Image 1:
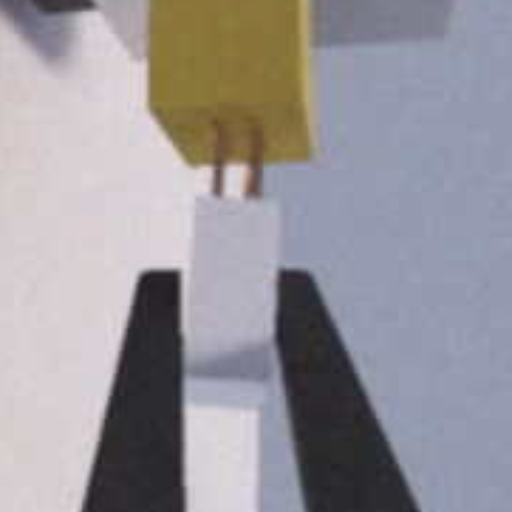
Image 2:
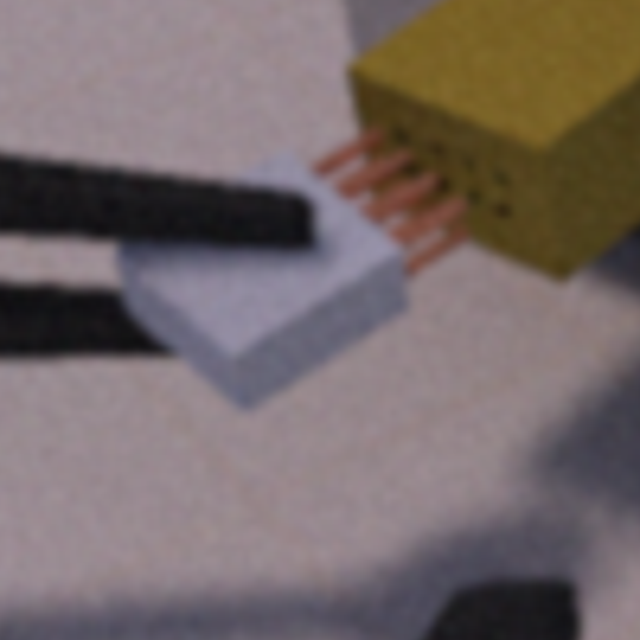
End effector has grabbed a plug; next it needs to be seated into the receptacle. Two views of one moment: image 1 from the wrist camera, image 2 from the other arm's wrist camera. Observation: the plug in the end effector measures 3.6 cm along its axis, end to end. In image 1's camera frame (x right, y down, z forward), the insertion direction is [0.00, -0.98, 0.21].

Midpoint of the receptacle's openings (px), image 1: x=238, y=138
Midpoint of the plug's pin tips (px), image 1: x=236, y=152
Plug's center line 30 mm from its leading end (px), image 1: x=224, y=353
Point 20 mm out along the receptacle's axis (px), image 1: x=240, y=270
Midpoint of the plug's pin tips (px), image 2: x=424, y=182
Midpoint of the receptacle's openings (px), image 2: x=454, y=176
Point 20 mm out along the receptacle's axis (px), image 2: x=339, y=262
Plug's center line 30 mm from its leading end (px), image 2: x=219, y=307
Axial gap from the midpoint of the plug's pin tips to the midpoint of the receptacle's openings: 3 mm
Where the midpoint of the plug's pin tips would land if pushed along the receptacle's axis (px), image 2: x=440, y=170
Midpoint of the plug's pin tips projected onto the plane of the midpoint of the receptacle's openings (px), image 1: x=236, y=133
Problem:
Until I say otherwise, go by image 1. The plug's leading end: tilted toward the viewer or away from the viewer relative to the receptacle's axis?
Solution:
Away
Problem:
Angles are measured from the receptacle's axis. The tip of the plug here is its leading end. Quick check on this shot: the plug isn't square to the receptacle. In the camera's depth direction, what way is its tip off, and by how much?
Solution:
Away from the camera, 9°
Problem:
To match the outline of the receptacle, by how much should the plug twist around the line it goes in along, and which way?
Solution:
Anticlockwise, 11°.
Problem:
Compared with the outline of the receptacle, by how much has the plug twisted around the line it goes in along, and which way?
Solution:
Clockwise, 11°.
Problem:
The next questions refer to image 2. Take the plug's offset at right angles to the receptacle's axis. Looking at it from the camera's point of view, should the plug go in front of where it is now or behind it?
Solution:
front
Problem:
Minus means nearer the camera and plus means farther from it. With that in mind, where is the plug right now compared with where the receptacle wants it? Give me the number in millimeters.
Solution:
+2 mm
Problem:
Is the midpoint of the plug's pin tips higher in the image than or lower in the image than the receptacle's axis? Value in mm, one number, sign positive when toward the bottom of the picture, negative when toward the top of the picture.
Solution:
-2
